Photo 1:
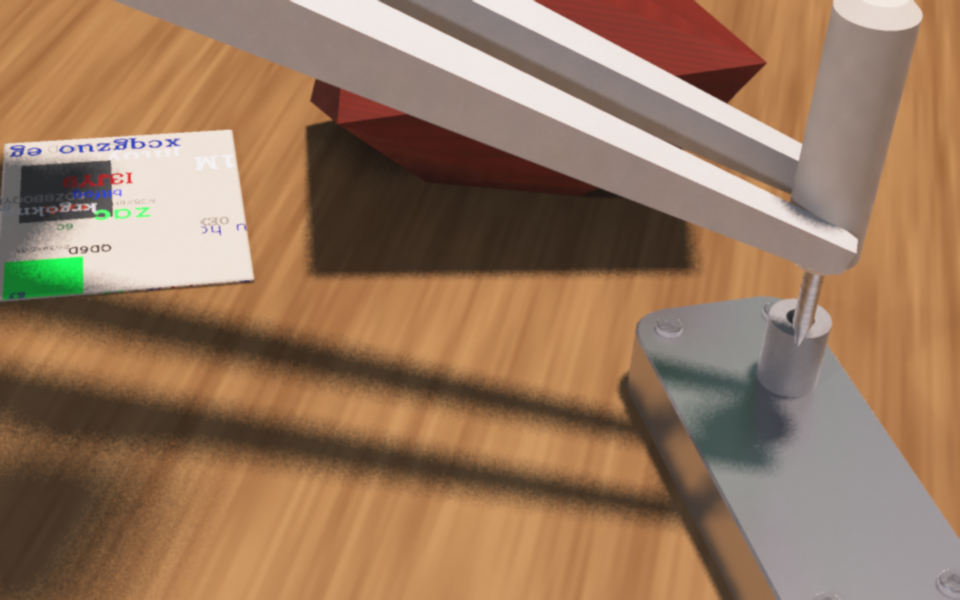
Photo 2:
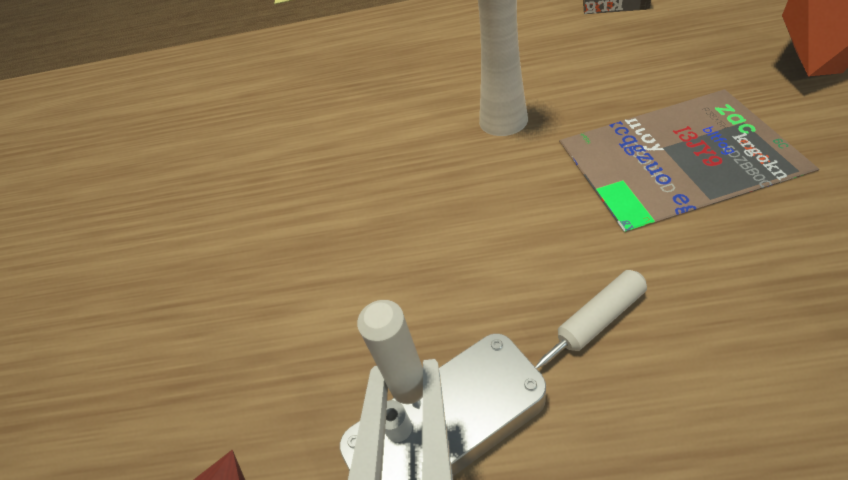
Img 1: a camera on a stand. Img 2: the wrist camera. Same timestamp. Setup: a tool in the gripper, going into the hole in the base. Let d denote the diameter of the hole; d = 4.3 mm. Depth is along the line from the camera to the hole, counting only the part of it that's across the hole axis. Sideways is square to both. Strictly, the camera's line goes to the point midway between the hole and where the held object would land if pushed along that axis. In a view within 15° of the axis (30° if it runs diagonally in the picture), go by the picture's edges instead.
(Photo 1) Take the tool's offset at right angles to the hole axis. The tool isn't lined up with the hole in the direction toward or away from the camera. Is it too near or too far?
Too near
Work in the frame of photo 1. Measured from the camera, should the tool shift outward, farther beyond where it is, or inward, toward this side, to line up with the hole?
Outward
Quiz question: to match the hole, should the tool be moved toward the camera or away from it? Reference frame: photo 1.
Away from it
